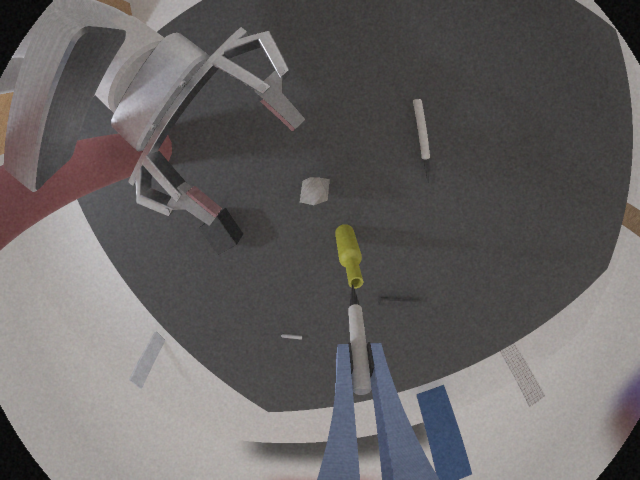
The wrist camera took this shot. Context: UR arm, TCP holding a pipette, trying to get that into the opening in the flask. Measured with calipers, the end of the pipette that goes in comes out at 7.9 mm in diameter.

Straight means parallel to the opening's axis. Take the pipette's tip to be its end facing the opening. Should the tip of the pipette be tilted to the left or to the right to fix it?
The tip should be tilted to the left.

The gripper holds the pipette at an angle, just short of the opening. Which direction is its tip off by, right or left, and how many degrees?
Right, 3 degrees

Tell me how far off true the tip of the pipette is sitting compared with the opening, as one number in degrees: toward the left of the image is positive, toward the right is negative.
-3°

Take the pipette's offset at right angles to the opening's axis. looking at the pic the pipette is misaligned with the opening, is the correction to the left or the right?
to the right

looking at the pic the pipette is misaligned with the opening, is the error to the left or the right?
to the left

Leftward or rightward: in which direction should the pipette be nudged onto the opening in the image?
Rightward

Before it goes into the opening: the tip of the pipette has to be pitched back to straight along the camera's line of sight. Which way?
Toward the lens
